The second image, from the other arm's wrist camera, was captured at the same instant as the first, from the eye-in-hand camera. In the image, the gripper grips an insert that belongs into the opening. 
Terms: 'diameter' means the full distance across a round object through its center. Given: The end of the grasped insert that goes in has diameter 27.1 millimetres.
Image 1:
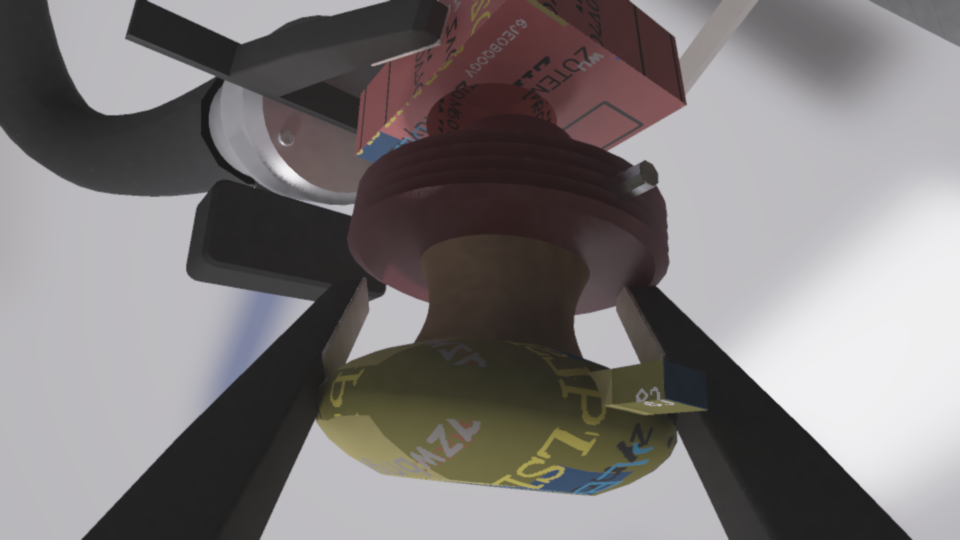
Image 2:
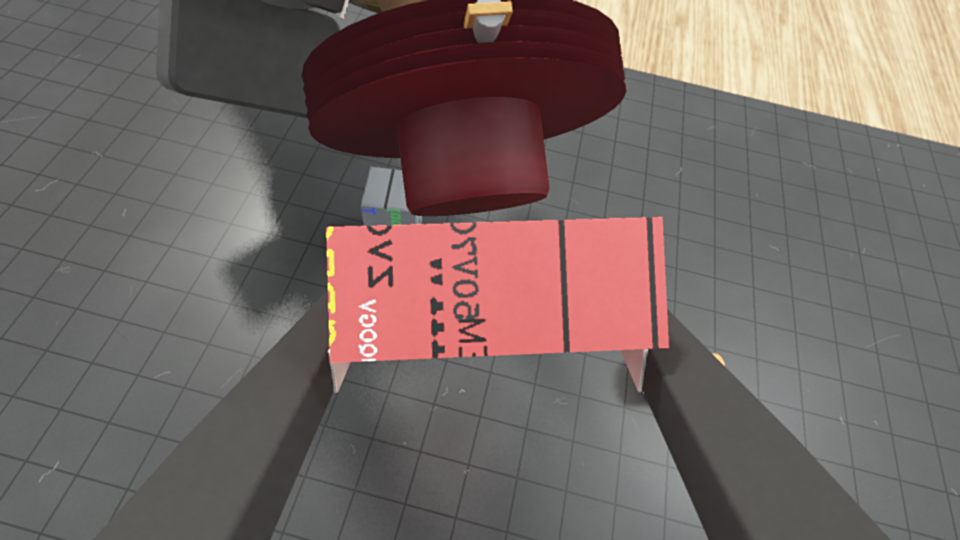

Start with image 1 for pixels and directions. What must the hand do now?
Swing the insert's back end 5° to the right, pivoting on its tip. Move the insert 4.5 mm to the left. Then push it straight in.
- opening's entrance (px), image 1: (491, 127)
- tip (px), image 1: (513, 155)
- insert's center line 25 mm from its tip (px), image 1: (504, 267)
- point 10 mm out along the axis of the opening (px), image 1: (491, 169)
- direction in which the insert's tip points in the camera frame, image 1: [0.09, -0.92, 0.39]
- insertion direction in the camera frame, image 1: [0.00, -0.93, 0.36]
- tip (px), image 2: (479, 205)
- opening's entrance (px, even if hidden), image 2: (463, 241)
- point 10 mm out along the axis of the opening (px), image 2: (461, 187)
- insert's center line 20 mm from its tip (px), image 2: (465, 100)
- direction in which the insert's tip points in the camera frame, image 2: [0.13, 0.99, 0.01]
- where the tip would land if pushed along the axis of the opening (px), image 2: (480, 242)
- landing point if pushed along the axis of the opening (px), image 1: (513, 126)
